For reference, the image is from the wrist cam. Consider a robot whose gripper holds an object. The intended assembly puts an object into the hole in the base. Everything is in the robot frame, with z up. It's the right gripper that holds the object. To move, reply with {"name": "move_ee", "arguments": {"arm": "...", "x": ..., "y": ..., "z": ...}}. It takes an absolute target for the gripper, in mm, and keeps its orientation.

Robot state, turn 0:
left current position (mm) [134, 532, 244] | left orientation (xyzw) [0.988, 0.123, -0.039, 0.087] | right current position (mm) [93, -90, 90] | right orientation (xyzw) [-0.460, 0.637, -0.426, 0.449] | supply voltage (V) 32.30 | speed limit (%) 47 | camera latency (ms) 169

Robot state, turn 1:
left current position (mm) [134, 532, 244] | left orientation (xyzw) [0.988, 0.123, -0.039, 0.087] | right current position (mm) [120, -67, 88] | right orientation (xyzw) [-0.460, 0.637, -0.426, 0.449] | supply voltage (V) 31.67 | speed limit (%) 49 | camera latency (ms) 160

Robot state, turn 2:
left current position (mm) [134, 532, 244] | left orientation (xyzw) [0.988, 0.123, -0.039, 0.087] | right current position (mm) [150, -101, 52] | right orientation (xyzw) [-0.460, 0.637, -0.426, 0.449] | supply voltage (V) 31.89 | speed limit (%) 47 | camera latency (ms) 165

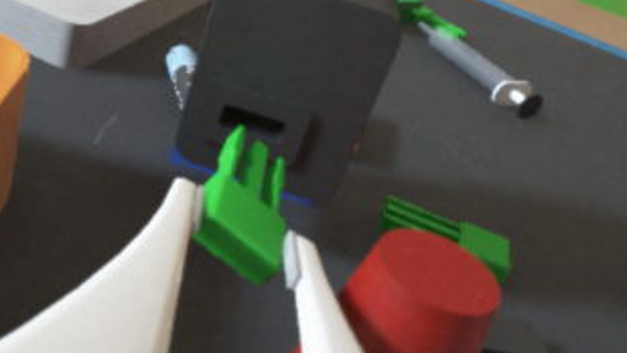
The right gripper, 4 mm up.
{"name": "move_ee", "arguments": {"arm": "right", "x": 150, "y": -101, "z": 56}}
